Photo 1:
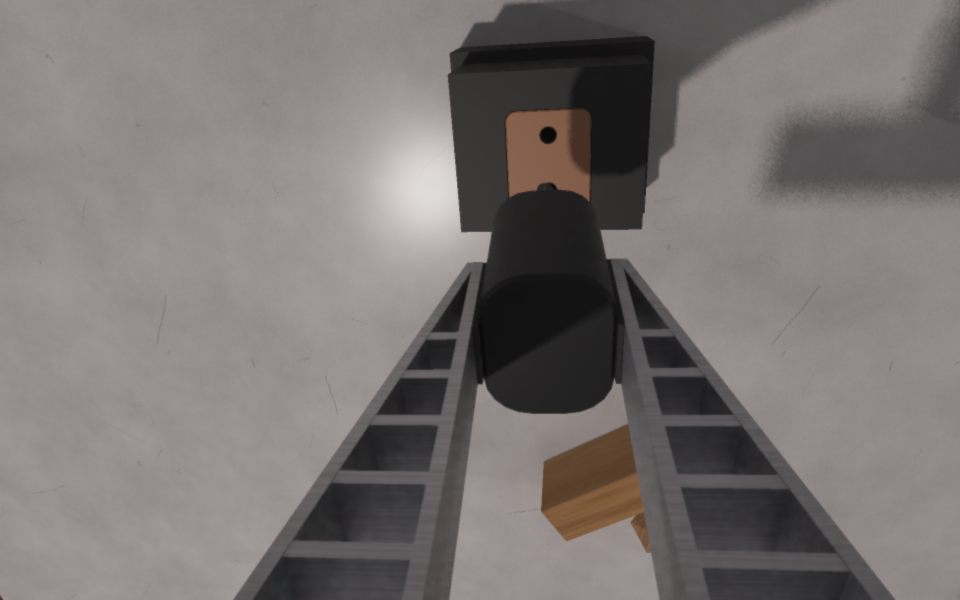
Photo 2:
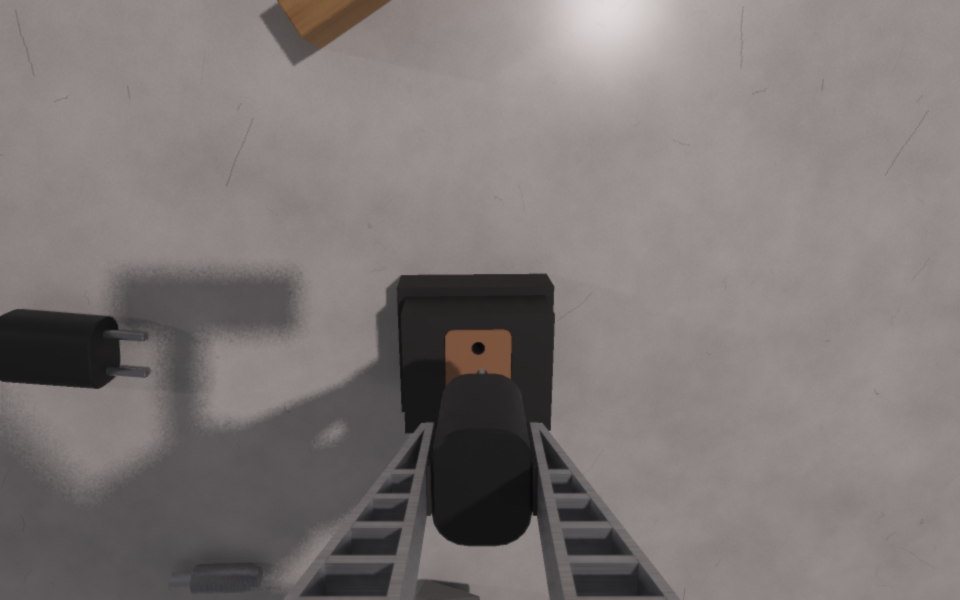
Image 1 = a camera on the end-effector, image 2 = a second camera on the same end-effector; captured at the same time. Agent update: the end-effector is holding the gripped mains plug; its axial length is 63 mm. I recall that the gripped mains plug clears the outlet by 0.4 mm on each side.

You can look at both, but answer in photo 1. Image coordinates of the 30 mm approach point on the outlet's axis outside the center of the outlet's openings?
(545, 189)
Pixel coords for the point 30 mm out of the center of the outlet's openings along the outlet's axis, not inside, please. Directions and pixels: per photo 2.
(481, 399)
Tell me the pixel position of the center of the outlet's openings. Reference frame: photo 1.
(548, 163)
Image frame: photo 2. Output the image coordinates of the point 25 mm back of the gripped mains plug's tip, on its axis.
(481, 428)
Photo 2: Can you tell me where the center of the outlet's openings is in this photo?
(478, 369)
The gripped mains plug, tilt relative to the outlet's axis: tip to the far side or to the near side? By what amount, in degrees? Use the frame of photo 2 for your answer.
Far side, 4°
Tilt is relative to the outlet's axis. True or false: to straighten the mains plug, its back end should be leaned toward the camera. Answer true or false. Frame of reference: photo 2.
false
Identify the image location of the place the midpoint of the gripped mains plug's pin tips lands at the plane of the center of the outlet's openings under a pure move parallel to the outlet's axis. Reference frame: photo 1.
(549, 180)
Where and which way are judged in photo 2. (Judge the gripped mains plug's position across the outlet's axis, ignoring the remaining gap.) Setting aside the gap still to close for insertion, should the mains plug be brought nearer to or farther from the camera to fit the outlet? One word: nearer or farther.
farther
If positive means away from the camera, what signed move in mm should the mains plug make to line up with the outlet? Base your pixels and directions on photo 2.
+5.8 mm
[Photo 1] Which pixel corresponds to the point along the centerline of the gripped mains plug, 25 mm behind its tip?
(546, 262)
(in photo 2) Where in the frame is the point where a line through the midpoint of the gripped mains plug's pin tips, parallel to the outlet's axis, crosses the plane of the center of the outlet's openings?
(477, 356)
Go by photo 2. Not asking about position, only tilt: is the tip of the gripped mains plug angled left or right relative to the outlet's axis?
Right
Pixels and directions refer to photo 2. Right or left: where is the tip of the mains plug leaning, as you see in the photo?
right
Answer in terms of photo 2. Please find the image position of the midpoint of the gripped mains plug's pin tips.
(481, 399)
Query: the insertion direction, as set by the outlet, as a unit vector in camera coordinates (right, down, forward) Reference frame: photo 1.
[0.13, -0.45, 0.88]
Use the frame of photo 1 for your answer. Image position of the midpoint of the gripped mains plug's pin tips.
(545, 221)
